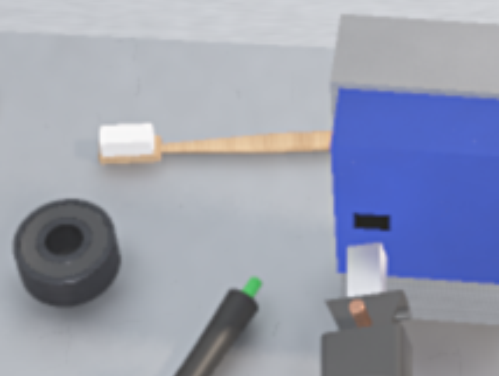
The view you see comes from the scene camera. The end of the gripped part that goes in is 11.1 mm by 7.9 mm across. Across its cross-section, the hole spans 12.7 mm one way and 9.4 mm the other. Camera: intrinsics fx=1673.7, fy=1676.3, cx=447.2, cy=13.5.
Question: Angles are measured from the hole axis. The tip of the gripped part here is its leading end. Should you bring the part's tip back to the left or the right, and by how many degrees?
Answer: The right, 6°
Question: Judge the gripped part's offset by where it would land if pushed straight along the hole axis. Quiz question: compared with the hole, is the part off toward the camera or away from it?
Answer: Toward it
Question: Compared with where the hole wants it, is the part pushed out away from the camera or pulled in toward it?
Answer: Pulled in
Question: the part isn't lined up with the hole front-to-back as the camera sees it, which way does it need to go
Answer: back, away from the camera
